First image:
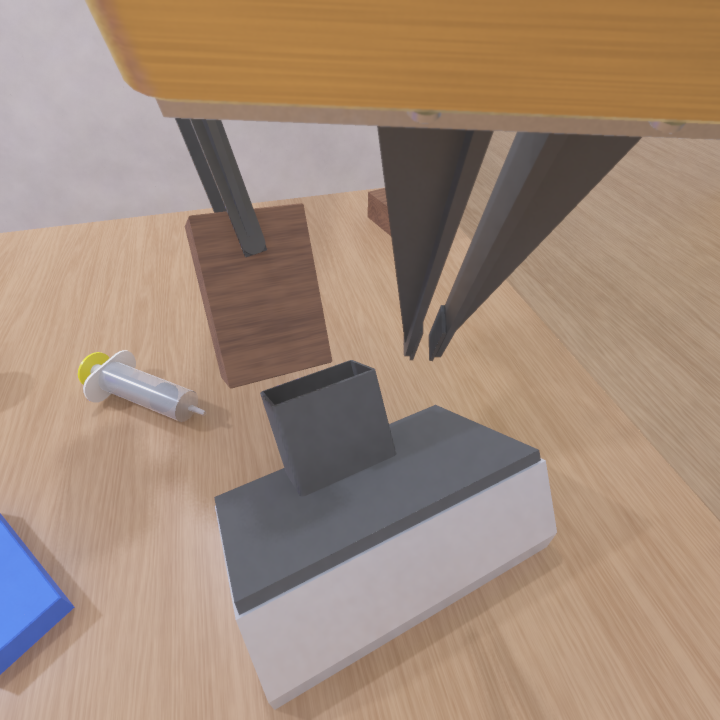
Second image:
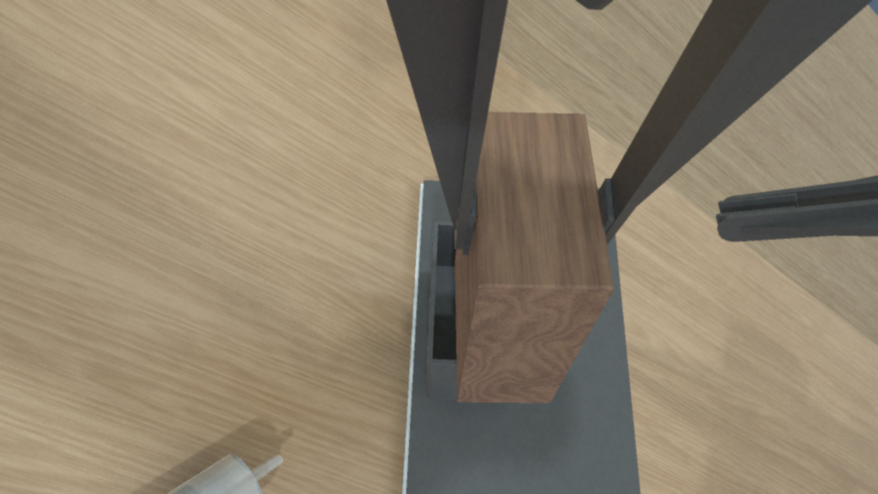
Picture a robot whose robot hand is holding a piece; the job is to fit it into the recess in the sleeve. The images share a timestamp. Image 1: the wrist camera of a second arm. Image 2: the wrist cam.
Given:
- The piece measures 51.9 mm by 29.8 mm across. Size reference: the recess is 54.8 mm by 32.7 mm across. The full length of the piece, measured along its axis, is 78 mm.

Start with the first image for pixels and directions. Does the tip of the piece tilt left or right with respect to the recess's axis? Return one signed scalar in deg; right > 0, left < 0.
-5

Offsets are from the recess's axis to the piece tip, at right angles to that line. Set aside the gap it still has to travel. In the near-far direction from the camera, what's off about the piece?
It's too near the camera.

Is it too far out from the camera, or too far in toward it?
Too far in toward the camera, 10 mm.

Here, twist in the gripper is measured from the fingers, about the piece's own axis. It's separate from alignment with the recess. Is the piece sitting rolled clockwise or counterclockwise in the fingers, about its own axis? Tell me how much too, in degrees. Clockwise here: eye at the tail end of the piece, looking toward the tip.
1° counterclockwise

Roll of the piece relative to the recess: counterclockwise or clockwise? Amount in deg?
2° counterclockwise
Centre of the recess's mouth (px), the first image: [316, 380]
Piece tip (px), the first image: [276, 370]
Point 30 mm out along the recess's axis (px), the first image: [301, 328]
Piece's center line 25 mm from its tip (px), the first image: [266, 323]
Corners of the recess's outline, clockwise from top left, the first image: [262, 391], [350, 360], [372, 369], [274, 405]
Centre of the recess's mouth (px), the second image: [478, 290]
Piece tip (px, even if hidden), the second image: [499, 329]
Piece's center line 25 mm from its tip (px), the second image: [508, 295]
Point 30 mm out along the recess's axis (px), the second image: [486, 255]
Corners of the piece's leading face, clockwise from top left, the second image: [456, 264], [535, 266], [547, 401], [459, 401]
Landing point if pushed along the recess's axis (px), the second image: [494, 342]
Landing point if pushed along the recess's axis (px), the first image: [283, 395]
